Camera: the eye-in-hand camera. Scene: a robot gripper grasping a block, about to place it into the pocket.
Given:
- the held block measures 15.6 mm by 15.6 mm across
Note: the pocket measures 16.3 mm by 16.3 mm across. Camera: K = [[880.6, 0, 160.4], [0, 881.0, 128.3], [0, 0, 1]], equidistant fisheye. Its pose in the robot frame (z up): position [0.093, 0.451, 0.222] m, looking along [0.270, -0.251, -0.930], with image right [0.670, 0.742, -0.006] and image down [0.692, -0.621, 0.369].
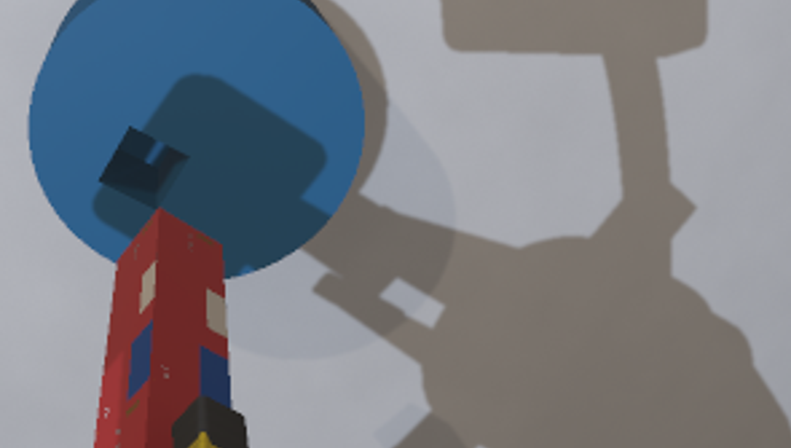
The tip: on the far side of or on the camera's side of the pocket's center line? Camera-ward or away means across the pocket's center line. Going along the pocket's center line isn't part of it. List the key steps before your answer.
Tip at (169, 251), pocket at (143, 169)
Gap along the axis ≈ 33.6 mm
Pushed straight in, it lands at (169, 182)
Its miss has a component of 12.8 px away from the camera
Scale that way ≈ 3.78 px/mm
Offset = 12.8 / 3.78 = 3.4 mm
So: Far side
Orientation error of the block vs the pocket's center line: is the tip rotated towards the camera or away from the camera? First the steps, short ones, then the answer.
Tip at (169, 251)
50 mm back along its center line: (163, 418)
If it were straight, that would be at (170, 406)
The difference has a component of 12.9 px away from the camera
At about 4.74 px/mm, that's 12.9 / 4.74 = 2.7 mm
Its rear end leans asin(2.7 / 50) = 3° that way, so its tip points towards the camera
So: Towards
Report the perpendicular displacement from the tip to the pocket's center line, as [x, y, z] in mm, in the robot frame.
[-6.7, -2.1, 0.0]
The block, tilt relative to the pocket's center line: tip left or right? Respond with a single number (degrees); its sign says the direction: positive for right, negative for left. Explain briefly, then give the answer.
Tip at (169, 251)
50 mm back along its center line: (163, 418)
If it were straight, that would be at (170, 406)
The difference has a component of 6.4 px left
At about 6.3 px/mm, that's 6.4 / 6.3 = 1.0 mm
Its rear end leans asin(1.0 / 50) = 1° that way, so its tip points right
So: 1
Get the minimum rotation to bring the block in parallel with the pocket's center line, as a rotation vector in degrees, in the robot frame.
[-3, -1, 0]
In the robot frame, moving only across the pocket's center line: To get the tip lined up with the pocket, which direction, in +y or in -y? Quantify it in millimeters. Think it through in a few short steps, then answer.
Move right ≈ -6.2 mm, along [0.69, 0.73, 0.00]
Move away from the camera ≈ -3.4 mm, along [0.73, -0.69, 0.00]
y: -6.2 × 0.73 + -3.4 × -0.69 = -2.2 mm
So: -y, 2.2 mm
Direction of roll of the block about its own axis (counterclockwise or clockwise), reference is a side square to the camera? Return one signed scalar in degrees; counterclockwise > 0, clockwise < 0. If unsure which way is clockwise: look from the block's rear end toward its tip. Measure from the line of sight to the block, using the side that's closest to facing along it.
-33
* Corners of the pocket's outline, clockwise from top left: (129, 125), (190, 156), (157, 210), (97, 180)
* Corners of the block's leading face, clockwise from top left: (160, 209), (218, 244), (178, 291), (120, 258)
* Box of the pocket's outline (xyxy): [97, 125, 190, 210]
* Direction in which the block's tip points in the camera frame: [0.03, -0.42, 0.91]
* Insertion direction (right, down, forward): [0.01, -0.37, 0.93]
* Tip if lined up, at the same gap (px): (139, 236)
